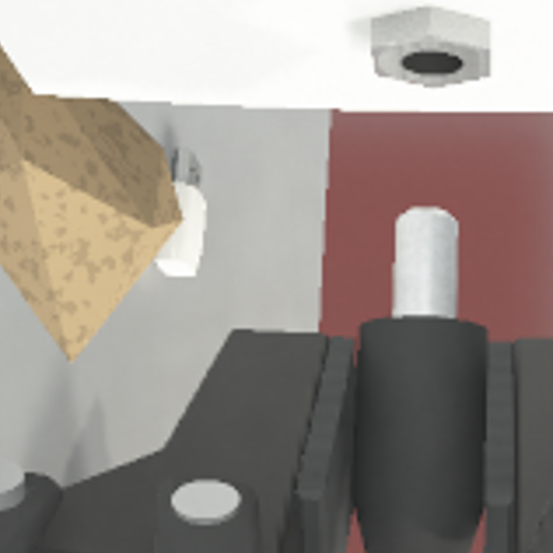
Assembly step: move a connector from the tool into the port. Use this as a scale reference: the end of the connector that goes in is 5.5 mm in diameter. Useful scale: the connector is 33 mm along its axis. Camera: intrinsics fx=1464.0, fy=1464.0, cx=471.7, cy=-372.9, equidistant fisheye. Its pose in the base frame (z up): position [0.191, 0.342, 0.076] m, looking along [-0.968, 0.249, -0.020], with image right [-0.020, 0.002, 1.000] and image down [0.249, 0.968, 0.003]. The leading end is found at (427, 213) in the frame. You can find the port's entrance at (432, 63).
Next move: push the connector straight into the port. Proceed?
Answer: Yes. It's lined up and straight, so guide it straight in.

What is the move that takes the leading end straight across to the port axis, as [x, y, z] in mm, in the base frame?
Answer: [0.0, 0.0, 0.0]

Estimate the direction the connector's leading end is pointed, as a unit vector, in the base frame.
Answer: [-0.82, -0.58, 0.00]

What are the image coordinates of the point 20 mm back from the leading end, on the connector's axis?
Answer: (420, 429)

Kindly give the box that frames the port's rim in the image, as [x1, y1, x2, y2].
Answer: [400, 50, 463, 75]

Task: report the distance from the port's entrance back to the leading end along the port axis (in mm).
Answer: 15.1

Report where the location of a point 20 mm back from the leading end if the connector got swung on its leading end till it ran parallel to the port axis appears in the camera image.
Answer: (421, 429)

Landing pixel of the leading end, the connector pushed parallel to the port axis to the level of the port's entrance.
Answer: (432, 63)
